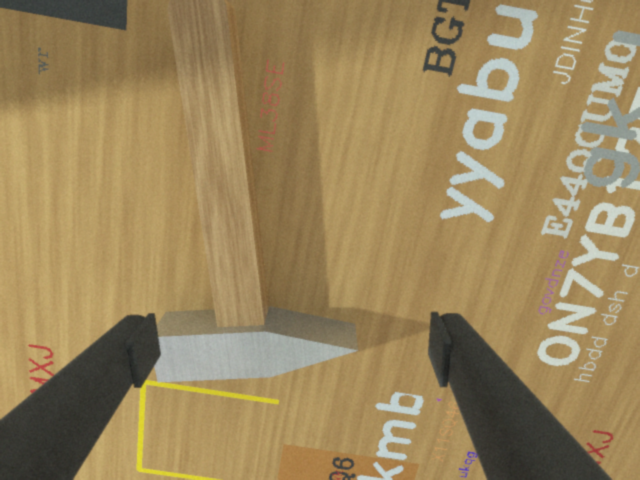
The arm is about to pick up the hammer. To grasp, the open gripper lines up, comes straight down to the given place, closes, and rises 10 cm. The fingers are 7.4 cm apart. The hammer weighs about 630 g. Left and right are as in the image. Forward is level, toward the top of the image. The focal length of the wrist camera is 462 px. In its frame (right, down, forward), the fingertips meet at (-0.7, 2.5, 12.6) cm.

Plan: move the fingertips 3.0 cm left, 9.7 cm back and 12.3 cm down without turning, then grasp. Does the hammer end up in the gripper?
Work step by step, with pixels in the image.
Open fingertips: (198, 368) and (322, 368)
Their height above the table: 1.1 cm
Way in: a finger hits the hammer at (186, 377).
Answer: No

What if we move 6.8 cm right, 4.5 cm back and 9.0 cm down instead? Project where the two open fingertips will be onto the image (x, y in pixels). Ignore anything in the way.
(371, 318) and (524, 317)

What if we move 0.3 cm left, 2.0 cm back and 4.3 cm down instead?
(196, 321) and (392, 320)

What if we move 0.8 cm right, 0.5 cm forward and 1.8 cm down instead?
(203, 288) and (444, 287)

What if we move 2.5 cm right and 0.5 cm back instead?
(251, 348) and (520, 347)

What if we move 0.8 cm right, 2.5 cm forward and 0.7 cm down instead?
(185, 240) and (460, 237)

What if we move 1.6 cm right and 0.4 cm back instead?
(218, 347) and (487, 346)

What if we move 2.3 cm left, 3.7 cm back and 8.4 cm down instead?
(181, 308) and (337, 307)

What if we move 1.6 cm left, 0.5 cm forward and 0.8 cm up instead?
(80, 332) and (371, 331)
